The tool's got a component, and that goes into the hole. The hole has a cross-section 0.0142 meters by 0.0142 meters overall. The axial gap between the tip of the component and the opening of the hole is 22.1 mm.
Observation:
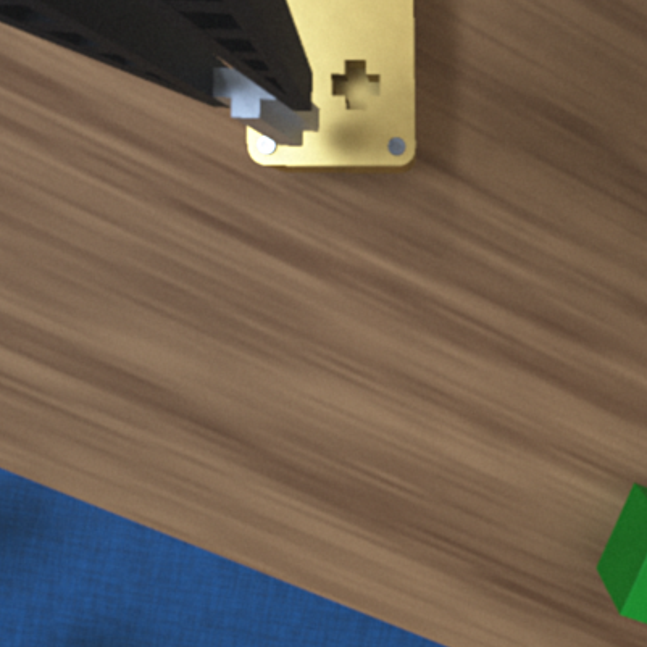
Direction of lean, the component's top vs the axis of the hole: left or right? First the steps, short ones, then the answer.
Tip at (292, 119)
20 mm back along its center line: (260, 94)
If it were straight, that would be at (272, 102)
The difference has a component of 11.6 px left
At about 4.64 px/mm, that's 11.6 / 4.64 = 2.5 mm
Its top leans asin(2.5 / 20) = 7° that way, so its tip points right
Final answer: left
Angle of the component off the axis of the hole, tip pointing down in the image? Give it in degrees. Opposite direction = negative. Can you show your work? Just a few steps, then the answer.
Tip at (292, 119)
20 mm back along its center line: (260, 94)
If it were straight, that would be at (272, 102)
The difference has a component of 8.0 px up in the image
At about 4.7 px/mm, that's 8.0 / 4.7 = 1.7 mm
Its top leans asin(1.7 / 20) = 5° that way, so its tip points down in the image
Final answer: 5
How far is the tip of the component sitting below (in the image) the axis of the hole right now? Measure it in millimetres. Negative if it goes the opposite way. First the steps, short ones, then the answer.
Tip at (292, 119), hole at (355, 85)
Gap along the axis ≈ 22.1 mm
Pushed straight in, it lands at (309, 132)
Its miss has a component of 48.4 px down in the image
Scale that way ≈ 3.52 px/mm
Offset = 48.4 / 3.52 = 13.8 mm
Final answer: 13.8
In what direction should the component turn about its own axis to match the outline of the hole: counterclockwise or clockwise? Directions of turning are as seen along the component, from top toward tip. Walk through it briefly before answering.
Across its tip, its midline runs from (291, 146) to (293, 91)
Matched to the hole, that would run from (293, 146) to (292, 91)
So it's rolled about 3° clockwise
Final answer: counterclockwise
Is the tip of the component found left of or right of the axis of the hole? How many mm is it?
left, 13.9 mm
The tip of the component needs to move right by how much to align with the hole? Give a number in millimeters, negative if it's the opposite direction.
13.9
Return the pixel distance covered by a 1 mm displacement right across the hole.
3.5
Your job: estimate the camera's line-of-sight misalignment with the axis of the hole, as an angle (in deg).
14°
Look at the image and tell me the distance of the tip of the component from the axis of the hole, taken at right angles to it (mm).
19.6 mm
